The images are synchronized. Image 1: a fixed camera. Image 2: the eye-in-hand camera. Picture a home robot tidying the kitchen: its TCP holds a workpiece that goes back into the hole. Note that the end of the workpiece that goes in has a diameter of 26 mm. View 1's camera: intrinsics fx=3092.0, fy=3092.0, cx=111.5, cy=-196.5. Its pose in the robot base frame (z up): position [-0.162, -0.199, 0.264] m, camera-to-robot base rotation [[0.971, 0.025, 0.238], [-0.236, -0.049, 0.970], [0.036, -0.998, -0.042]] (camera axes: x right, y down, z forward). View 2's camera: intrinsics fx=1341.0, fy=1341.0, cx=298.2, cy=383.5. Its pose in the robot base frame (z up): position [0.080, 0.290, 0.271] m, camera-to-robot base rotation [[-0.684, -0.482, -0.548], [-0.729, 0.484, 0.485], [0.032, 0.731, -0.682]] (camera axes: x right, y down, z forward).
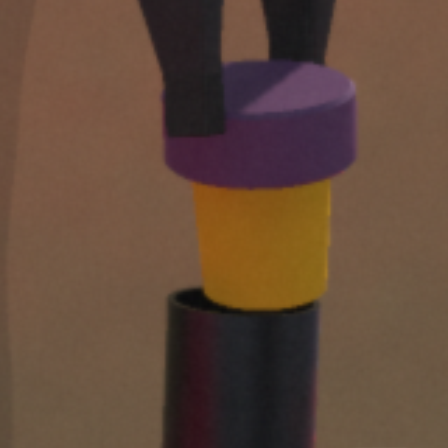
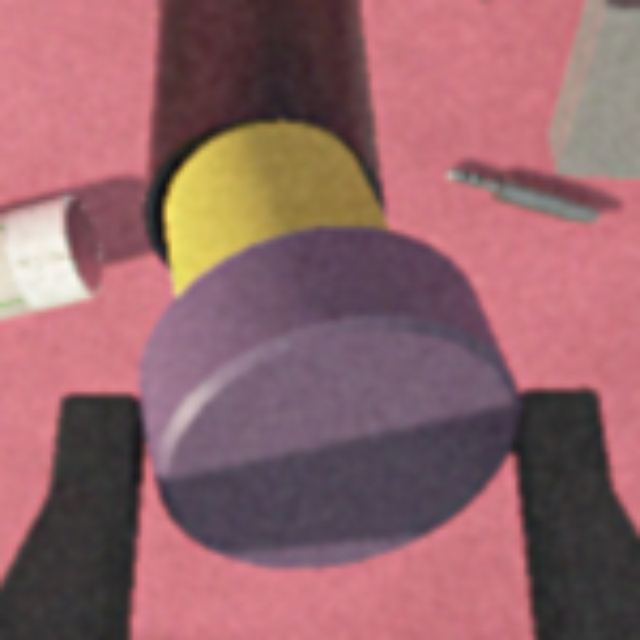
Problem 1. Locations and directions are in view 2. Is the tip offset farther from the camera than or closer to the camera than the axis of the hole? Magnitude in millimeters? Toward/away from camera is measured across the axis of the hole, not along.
Closer, 4 mm
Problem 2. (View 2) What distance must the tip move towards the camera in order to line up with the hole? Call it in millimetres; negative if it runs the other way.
-4
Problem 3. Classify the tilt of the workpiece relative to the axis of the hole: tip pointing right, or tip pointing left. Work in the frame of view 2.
Left
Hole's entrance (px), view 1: [244, 300]
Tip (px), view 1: [265, 287]
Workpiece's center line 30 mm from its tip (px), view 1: [260, 135]
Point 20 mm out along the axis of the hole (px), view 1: [248, 196]
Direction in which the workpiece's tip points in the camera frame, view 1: [0.04, 0.98, 0.20]
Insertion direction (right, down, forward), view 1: [-0.04, 1.00, 0.04]
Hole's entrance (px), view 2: [264, 218]
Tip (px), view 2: [266, 206]
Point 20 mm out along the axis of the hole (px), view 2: [267, 336]
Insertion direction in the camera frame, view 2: [-0.03, -0.73, 0.68]
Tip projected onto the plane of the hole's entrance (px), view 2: [265, 189]
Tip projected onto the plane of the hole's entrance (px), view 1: [264, 303]
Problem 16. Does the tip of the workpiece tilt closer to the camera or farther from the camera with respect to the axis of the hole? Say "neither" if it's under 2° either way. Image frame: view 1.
Farther
